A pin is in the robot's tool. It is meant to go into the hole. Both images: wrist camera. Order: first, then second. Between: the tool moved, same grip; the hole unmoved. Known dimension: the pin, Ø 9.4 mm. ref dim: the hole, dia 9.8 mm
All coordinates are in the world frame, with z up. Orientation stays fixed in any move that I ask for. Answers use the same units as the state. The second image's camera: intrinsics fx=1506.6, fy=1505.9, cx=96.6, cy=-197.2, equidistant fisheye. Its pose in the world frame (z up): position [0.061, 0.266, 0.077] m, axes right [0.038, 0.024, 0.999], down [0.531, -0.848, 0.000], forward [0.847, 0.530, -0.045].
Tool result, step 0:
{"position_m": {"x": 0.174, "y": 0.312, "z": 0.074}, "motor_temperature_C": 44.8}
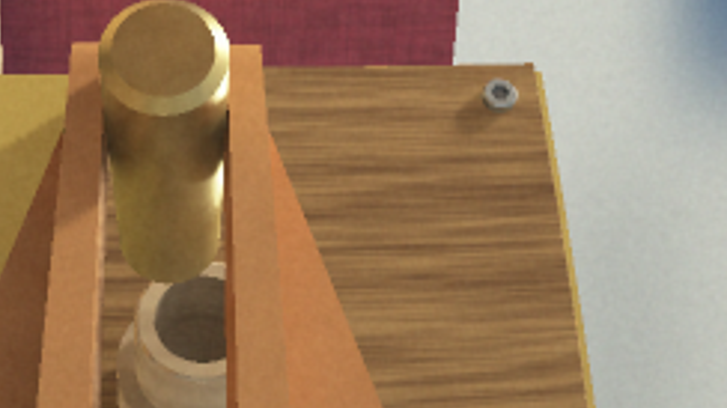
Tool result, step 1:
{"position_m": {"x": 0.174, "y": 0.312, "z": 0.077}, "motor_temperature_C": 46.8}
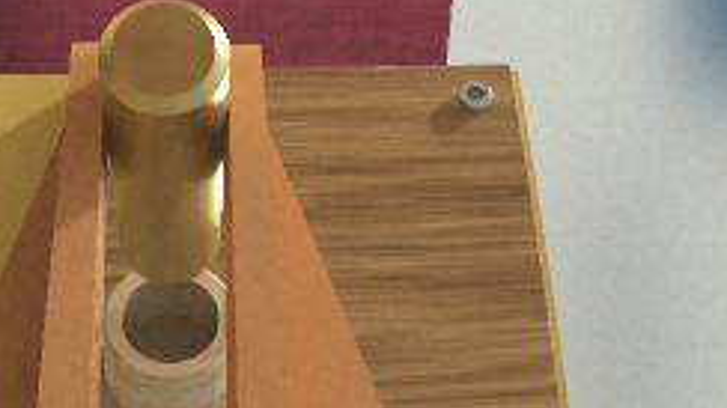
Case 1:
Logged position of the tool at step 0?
{"x": 0.174, "y": 0.312, "z": 0.074}
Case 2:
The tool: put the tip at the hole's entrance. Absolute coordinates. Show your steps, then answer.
Now at {"x": 0.174, "y": 0.312, "z": 0.077}
Move by {"x": 0.010, "y": -0.005, "z": 0.000}
x: 0.174 + 0.010 = 0.184
y: 0.312 - 0.005 = 0.307
z: 0.077 + 0.000 = 0.077
Answer: {"x": 0.184, "y": 0.307, "z": 0.077}
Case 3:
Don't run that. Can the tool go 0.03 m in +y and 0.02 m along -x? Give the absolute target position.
{"x": 0.154, "y": 0.342, "z": 0.077}
